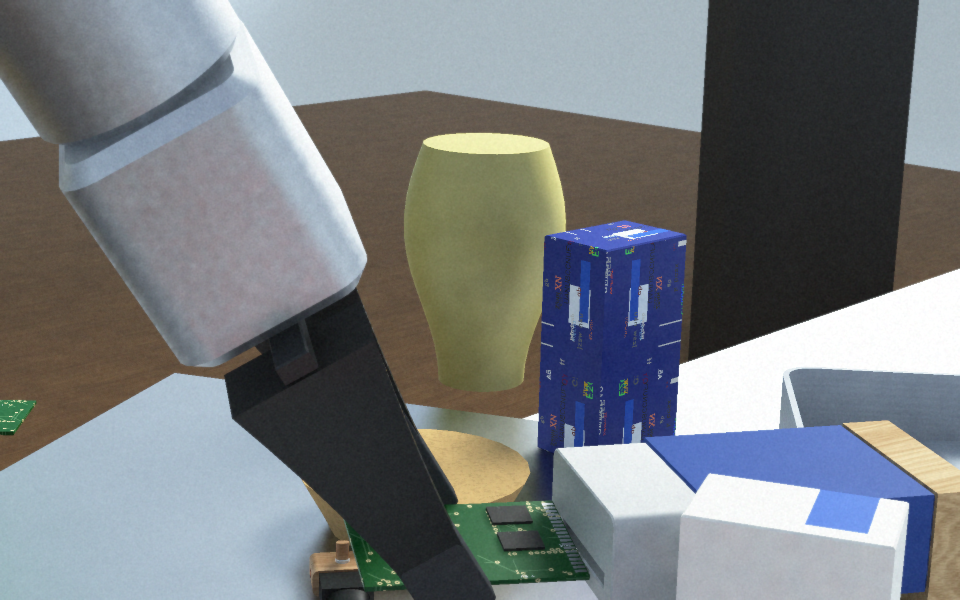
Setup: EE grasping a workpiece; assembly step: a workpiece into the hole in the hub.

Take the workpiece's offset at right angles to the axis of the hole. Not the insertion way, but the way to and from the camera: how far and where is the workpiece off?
9.3 mm too far from the camera
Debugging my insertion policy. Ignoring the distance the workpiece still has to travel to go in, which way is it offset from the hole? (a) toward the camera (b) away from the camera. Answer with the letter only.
b
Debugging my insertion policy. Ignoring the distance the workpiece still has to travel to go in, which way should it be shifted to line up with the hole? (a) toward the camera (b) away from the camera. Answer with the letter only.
a
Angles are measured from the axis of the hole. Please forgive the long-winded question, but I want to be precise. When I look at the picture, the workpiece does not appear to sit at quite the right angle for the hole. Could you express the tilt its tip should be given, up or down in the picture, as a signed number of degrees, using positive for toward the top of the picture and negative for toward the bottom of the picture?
+2°
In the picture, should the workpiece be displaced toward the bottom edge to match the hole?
Yes
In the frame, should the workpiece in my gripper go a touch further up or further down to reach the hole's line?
down
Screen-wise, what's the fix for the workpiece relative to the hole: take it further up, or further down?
Take it further down on the screen.
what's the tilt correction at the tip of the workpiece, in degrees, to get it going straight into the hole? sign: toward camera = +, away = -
+2°
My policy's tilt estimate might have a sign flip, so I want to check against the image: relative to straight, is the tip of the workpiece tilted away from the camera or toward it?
The tip is tilted away from the camera.
